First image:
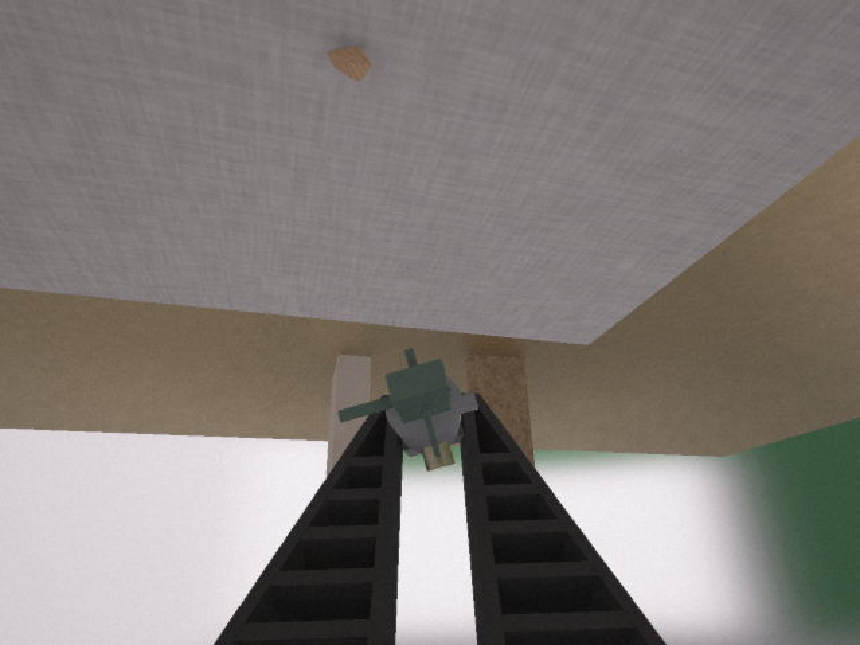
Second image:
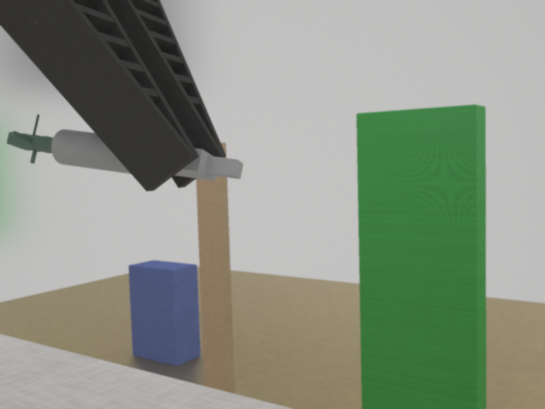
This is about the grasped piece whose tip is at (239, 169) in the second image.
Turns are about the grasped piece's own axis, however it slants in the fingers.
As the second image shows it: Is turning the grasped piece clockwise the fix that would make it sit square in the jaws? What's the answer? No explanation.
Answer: no
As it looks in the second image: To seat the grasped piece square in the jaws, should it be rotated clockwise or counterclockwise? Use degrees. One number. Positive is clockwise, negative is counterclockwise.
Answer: -14
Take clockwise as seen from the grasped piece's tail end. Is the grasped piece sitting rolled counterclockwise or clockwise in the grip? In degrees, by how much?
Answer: counterclockwise, 14°
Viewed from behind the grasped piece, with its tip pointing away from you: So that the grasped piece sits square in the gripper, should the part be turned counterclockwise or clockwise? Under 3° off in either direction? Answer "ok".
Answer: clockwise
